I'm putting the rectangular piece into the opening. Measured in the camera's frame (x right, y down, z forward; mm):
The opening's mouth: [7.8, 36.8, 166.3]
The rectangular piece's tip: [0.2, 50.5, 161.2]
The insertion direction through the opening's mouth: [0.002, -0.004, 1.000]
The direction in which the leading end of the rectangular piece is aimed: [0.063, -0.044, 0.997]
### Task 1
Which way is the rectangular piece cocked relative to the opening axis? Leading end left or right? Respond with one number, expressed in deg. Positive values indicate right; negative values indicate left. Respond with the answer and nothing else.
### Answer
4
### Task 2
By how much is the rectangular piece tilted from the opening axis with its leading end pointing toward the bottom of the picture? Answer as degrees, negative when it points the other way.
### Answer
-2
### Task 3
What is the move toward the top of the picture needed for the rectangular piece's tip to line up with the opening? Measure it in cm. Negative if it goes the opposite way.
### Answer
1.37
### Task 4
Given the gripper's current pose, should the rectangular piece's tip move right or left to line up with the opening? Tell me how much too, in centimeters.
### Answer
0.76 cm right
